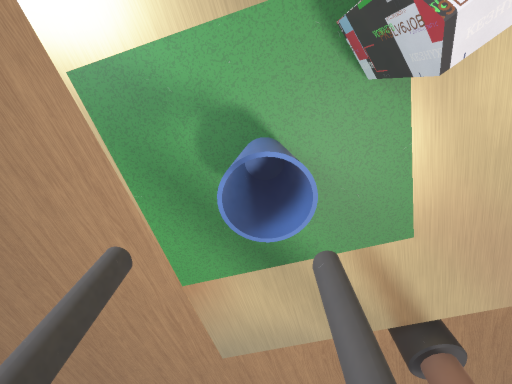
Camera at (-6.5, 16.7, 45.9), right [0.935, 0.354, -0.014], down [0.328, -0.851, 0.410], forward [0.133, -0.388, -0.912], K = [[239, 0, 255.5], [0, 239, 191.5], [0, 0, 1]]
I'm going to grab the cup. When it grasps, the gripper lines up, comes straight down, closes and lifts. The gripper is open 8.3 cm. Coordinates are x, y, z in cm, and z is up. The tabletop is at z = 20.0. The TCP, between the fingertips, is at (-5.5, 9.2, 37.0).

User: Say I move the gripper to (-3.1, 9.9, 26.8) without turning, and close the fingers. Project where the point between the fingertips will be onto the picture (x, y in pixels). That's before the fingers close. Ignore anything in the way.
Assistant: (268, 181)

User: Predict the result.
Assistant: It's held firmly, and lifts cleanly.
